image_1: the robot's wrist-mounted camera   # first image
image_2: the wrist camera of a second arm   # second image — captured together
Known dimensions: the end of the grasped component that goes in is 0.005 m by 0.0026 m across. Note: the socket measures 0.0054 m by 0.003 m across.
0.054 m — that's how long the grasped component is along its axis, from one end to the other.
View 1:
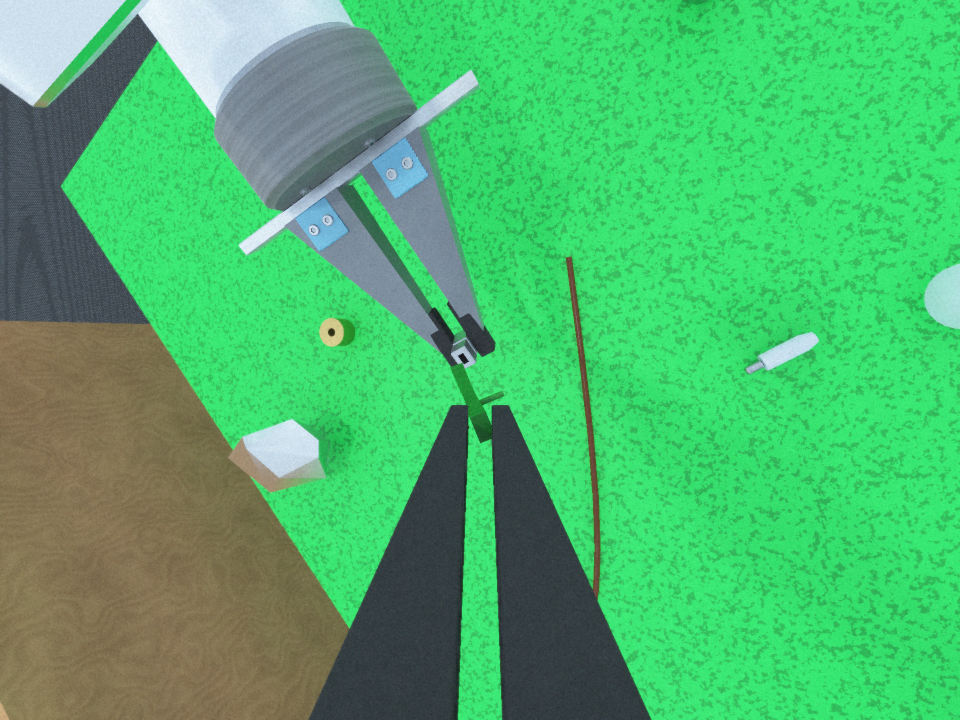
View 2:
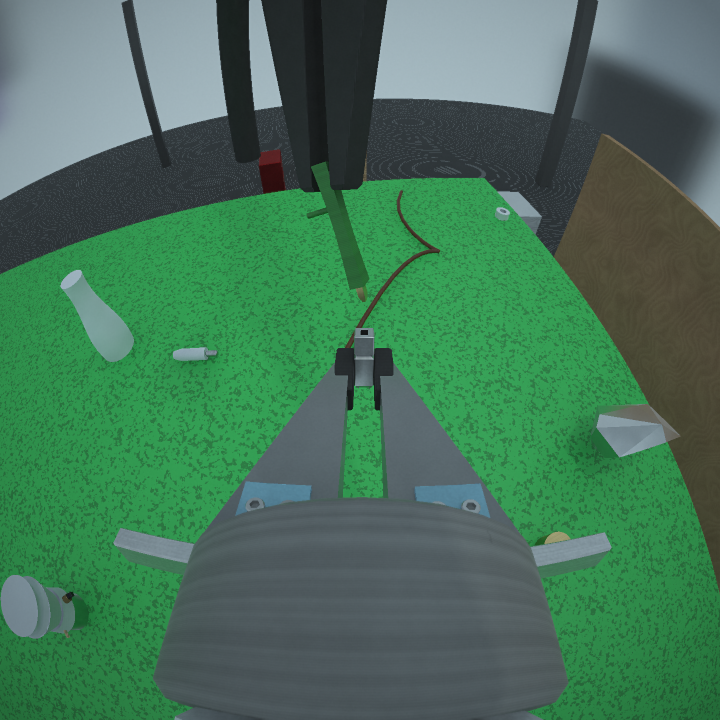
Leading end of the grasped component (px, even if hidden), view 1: (457, 369)
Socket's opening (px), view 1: (463, 358)
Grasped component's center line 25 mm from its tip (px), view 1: (467, 392)
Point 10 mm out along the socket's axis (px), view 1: (461, 369)
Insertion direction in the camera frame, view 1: [0.04, -0.47, 0.88]
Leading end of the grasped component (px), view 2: (364, 300)
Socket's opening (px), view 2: (364, 332)
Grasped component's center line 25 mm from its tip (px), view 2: (346, 239)
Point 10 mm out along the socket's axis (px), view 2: (364, 308)
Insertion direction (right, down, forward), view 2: [0.00, 0.90, 0.44]
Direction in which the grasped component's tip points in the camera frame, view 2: [0.28, 0.86, 0.42]
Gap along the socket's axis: 14.0 mm
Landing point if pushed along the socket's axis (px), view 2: (364, 334)
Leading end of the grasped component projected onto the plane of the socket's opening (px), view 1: (460, 355)

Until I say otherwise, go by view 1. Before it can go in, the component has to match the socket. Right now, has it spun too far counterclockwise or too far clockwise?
clockwise

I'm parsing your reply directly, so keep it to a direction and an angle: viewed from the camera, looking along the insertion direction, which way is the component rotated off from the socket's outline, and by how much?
clockwise 13°

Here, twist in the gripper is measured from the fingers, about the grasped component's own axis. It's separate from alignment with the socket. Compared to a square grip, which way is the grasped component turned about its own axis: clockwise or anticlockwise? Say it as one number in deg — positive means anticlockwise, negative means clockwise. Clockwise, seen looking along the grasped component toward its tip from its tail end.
20

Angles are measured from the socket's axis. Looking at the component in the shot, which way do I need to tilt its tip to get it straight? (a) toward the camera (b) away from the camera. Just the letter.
a

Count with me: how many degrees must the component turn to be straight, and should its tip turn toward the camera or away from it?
11 degrees, toward the camera.

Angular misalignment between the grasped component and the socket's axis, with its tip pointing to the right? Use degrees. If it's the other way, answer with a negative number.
-12
